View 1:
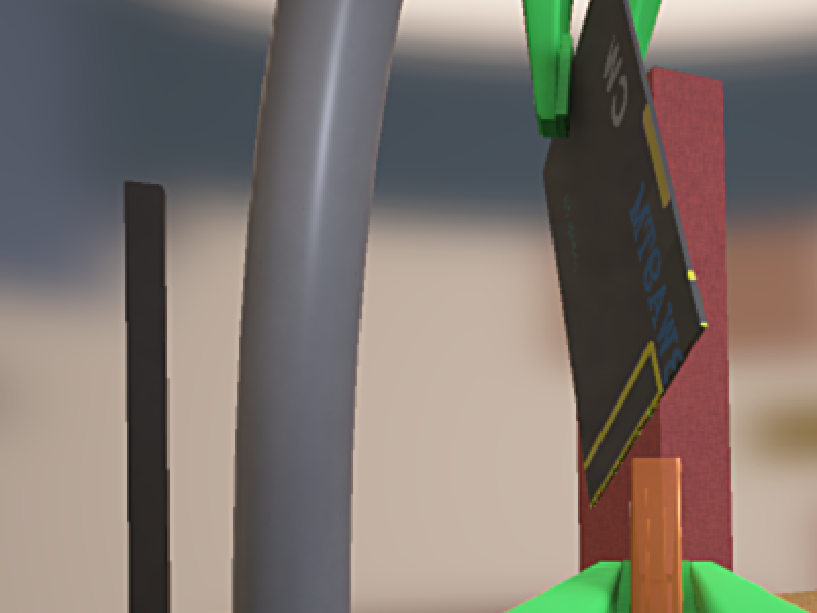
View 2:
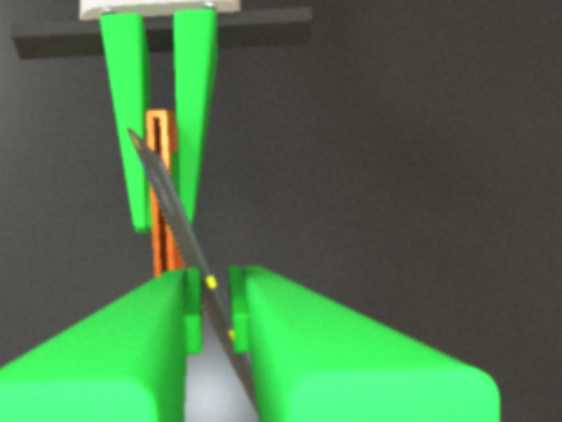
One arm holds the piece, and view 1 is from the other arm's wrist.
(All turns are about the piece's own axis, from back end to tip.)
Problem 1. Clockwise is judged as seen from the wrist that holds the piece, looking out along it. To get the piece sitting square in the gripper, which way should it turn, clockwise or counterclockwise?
clockwise
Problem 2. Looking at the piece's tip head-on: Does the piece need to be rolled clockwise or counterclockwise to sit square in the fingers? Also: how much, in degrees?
counterclockwise, 20°
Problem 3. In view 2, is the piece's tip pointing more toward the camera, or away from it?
away
